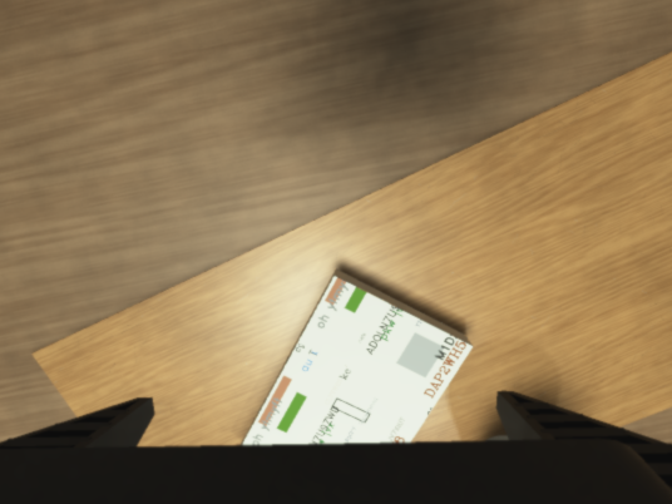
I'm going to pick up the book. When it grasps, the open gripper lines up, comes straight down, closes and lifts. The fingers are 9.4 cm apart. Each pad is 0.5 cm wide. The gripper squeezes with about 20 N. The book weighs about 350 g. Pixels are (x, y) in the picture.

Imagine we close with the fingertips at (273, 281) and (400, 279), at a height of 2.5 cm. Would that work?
No
